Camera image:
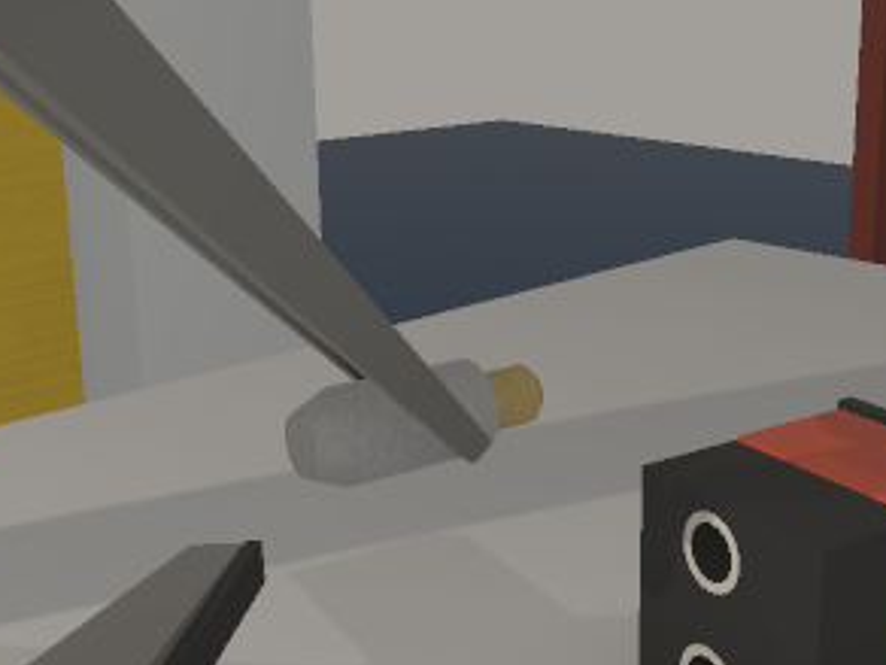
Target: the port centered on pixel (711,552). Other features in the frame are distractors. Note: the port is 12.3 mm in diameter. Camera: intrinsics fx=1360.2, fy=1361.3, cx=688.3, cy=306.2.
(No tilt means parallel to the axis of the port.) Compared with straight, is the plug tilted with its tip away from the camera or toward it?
It's tilted with its tip away from the camera.
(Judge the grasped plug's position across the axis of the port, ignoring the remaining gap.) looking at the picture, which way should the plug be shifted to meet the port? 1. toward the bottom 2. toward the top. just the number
1
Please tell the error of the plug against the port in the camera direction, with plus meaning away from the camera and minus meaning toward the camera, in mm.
+13.2 mm
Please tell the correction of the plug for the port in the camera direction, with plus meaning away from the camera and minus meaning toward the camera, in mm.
-13.2 mm
